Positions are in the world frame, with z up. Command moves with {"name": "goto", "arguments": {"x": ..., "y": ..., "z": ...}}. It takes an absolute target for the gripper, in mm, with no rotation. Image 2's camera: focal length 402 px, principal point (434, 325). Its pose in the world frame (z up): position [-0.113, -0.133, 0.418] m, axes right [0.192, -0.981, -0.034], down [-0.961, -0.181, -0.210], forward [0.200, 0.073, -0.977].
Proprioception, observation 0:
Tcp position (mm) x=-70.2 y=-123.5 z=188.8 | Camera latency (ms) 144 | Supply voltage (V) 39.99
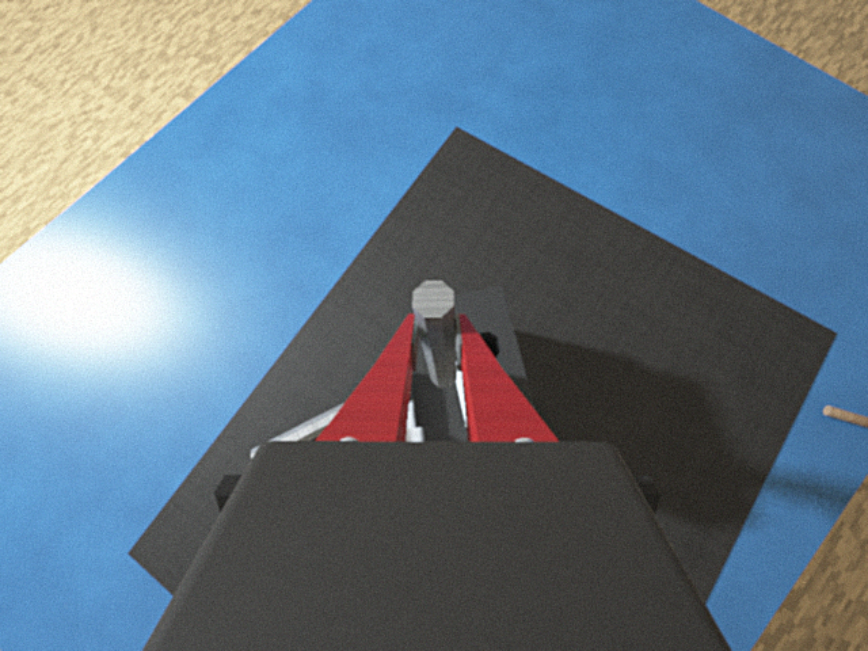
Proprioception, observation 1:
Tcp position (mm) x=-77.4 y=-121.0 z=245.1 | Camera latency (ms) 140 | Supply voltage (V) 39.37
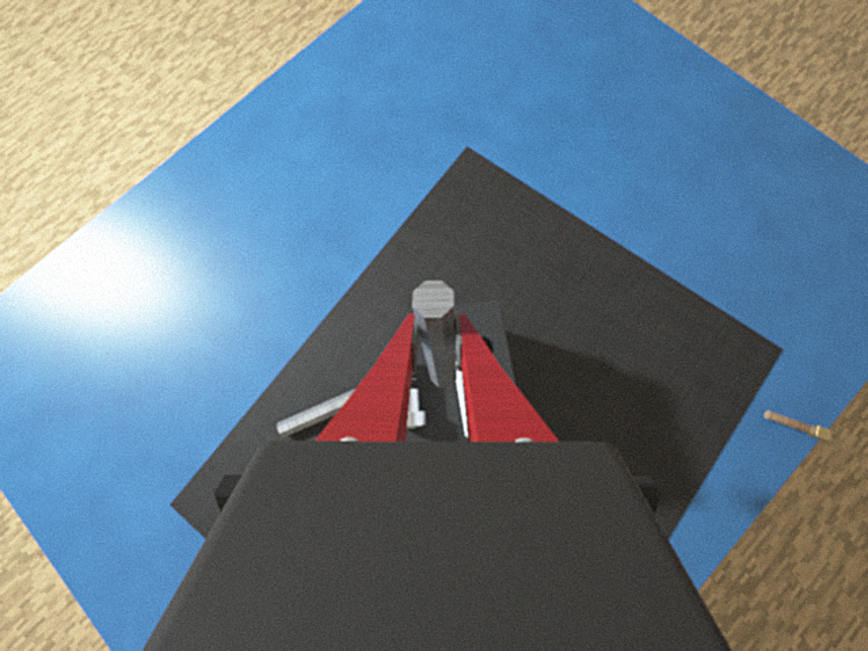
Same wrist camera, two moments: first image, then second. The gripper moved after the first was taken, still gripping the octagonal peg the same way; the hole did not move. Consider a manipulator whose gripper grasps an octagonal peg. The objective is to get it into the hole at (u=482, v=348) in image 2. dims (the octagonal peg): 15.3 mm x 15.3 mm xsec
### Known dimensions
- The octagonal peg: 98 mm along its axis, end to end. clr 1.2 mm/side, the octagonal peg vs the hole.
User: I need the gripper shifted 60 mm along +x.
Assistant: {"name": "goto", "arguments": {"x": -17.4, "y": -121.0, "z": 245.1}}
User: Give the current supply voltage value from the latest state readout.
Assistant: 39.37 V
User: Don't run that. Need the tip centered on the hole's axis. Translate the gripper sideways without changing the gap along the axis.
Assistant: {"name": "goto", "arguments": {"x": -47.3, "y": -144.1, "z": 245.1}}
